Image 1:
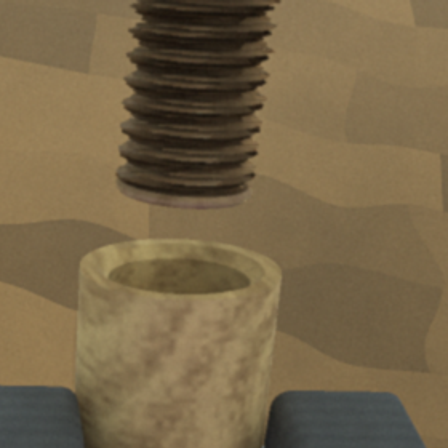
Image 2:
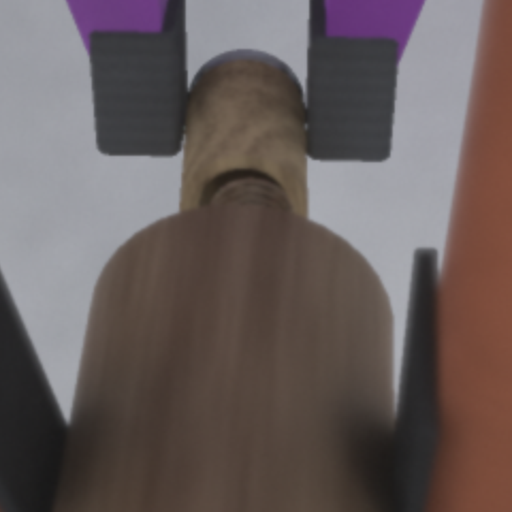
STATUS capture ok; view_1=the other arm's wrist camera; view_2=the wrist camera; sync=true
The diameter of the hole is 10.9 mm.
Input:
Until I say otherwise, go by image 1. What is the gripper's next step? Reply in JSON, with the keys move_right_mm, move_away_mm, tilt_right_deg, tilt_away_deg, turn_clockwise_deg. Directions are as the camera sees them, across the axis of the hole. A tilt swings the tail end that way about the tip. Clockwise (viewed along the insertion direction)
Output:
{"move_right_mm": 0.2, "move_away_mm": 4.8, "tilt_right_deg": -2, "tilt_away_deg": -1, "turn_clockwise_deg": 0}
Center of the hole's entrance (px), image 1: (179, 267)
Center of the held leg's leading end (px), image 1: (182, 192)
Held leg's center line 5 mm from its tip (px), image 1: (191, 121)
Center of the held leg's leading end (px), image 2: (252, 213)
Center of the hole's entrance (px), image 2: (243, 212)
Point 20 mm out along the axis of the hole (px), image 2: (242, 321)
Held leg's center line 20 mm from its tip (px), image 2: (242, 330)
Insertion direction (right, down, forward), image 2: [-0.01, -0.76, 0.65]
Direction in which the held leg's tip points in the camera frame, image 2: [0.04, -0.77, 0.64]
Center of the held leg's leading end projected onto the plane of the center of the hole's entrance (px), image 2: (252, 178)
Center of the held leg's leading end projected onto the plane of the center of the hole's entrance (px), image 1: (175, 287)
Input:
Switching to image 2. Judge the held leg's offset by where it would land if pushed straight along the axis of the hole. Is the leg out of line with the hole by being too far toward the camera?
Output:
Yes
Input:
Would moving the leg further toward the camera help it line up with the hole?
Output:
No
